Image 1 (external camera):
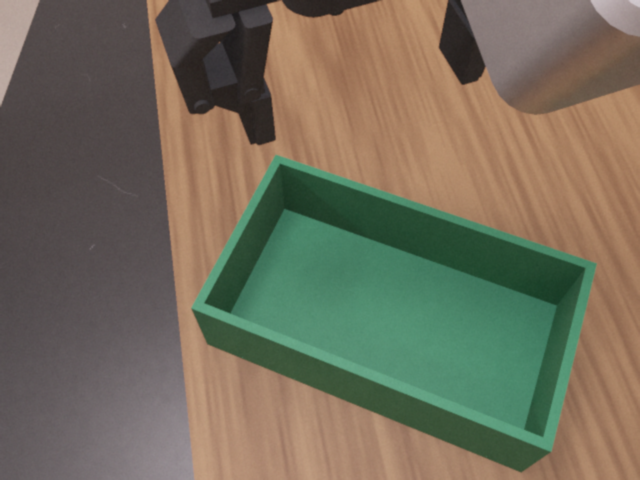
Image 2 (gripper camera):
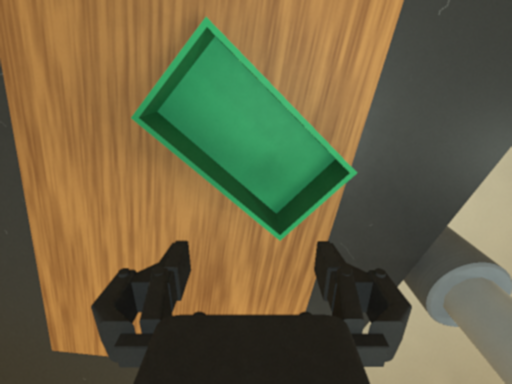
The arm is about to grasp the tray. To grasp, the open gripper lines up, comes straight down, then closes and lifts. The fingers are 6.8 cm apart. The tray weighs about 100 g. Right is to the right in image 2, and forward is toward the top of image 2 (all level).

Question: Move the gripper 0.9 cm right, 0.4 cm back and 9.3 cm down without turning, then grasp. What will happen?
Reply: A finger hits the tray on the way in.

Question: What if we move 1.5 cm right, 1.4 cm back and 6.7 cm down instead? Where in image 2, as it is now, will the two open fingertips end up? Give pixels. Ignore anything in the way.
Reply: (228, 219) and (314, 219)

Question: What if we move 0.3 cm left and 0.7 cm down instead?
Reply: (186, 248) and (306, 248)

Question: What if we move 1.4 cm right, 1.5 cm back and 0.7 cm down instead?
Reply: (219, 269) and (334, 269)

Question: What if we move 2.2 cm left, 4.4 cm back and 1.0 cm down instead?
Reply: (165, 303) and (271, 303)
